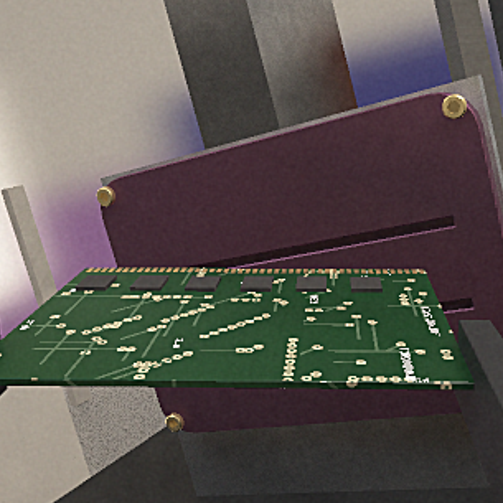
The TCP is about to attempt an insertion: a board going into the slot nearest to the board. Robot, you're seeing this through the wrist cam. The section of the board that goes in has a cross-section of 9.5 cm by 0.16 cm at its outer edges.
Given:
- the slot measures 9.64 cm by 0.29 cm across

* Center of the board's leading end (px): [254, 271]
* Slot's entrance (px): [306, 249]
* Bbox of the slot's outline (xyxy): [184, 217, 450, 276]
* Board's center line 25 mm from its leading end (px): [243, 302]
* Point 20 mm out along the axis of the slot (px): [281, 265]
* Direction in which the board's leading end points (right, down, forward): [0.02, -0.26, 0.96]
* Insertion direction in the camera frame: [0.35, -0.23, 0.91]
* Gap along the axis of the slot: 32 mm
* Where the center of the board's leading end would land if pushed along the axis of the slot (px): [296, 244]

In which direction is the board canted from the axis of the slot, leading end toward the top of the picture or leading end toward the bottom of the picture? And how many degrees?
1.1 degrees up

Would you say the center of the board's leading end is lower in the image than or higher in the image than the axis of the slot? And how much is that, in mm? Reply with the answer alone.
1 mm higher

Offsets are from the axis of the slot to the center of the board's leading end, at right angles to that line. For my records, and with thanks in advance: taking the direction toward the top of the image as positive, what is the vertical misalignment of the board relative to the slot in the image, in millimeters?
+1 mm

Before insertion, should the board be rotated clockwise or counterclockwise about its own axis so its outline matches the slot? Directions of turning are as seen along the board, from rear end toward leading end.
Counterclockwise

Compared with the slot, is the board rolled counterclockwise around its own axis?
No
